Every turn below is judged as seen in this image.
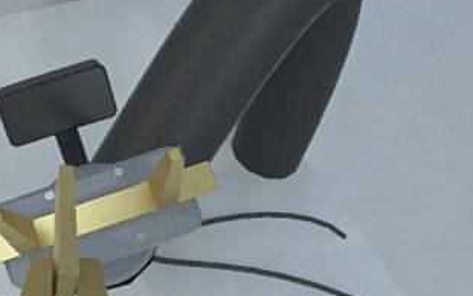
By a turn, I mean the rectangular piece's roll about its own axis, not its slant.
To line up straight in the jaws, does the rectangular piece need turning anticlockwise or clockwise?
anticlockwise
